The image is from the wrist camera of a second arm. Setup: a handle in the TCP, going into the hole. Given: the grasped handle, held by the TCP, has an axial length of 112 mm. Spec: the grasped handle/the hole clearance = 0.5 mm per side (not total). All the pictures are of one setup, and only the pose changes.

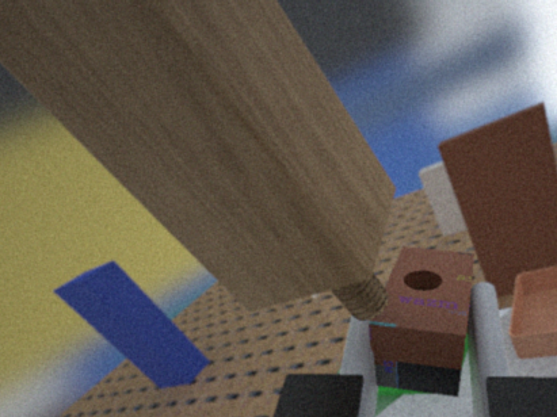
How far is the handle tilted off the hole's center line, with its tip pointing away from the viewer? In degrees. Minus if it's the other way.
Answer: 9

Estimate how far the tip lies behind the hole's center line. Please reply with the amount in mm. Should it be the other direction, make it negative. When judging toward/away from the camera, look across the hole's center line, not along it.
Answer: -18.2
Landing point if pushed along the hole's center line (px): (372, 320)

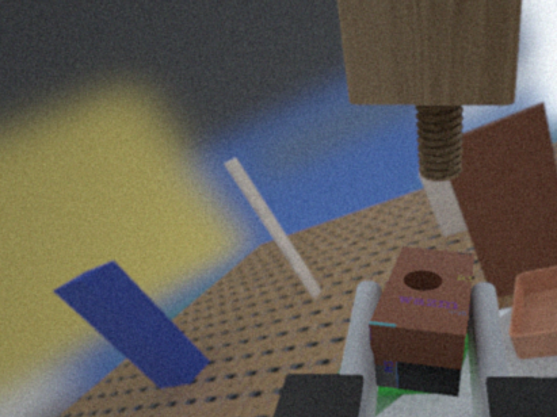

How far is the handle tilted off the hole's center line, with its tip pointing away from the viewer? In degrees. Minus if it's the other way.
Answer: 10

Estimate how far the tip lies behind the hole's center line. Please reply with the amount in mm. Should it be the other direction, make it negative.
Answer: -1.7
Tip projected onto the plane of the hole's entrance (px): (434, 283)

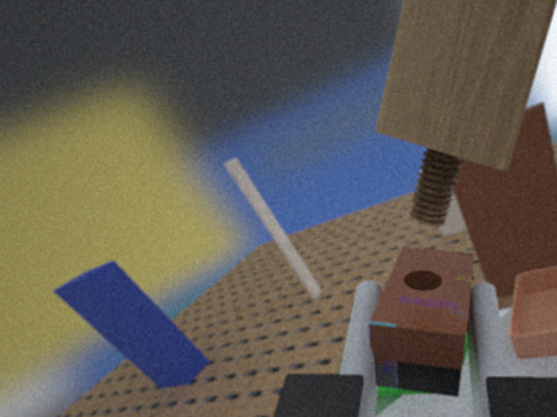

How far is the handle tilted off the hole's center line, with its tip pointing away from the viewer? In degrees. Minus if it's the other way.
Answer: -5

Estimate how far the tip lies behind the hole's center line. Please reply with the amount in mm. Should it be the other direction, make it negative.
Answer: 3.4
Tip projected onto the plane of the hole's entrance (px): (424, 273)

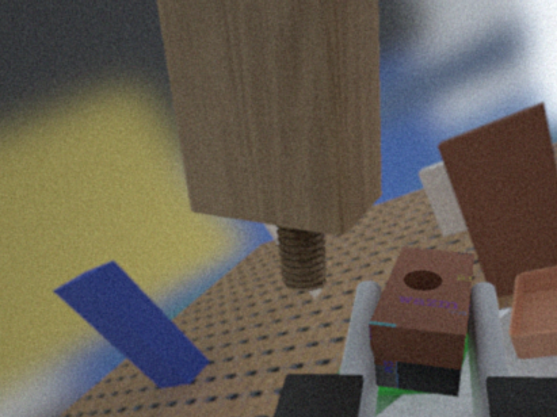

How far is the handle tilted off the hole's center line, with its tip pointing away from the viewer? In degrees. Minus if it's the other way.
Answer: -3

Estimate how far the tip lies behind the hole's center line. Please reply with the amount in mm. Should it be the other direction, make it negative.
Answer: -12.4
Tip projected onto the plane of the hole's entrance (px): (310, 312)

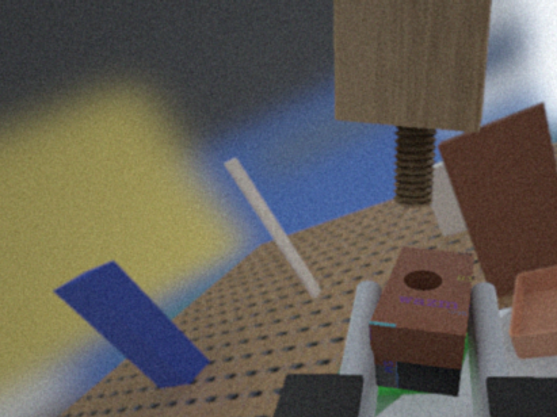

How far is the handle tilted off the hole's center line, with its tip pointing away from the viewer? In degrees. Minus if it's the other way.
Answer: -3

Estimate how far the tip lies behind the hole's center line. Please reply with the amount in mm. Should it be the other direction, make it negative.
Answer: 2.0
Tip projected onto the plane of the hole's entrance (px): (412, 276)

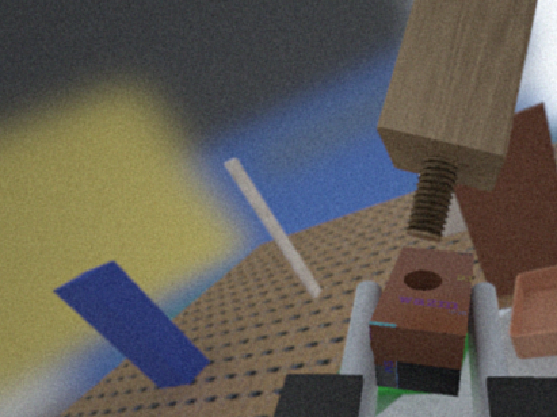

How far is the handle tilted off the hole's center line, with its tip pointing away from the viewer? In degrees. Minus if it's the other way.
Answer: -32

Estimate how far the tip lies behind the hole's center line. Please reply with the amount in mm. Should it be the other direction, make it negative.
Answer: -2.3
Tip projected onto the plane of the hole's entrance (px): (421, 284)

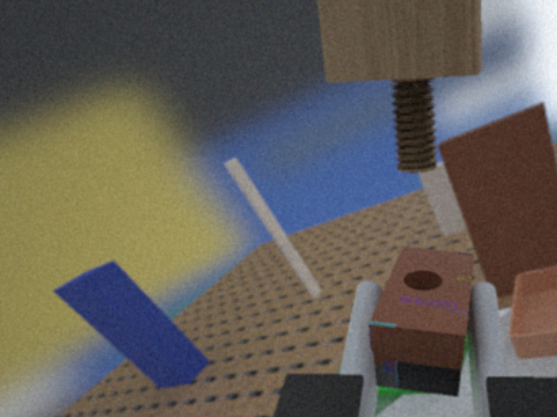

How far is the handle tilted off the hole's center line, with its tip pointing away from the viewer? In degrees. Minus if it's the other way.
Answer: -3

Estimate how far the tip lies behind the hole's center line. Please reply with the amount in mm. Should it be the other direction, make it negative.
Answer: 3.1
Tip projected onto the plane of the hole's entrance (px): (415, 274)

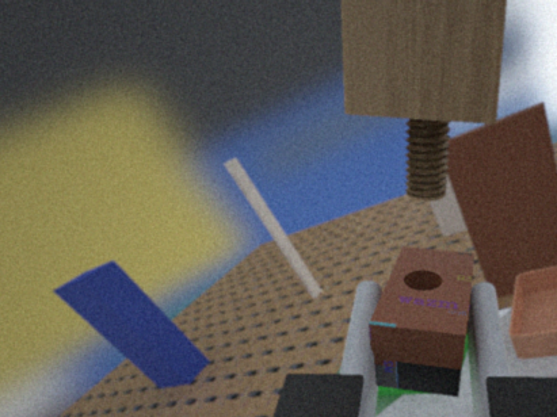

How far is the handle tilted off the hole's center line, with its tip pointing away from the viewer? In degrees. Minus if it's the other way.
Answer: 0

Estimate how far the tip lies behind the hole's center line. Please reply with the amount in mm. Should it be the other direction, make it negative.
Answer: 0.0
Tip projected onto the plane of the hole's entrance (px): (423, 280)
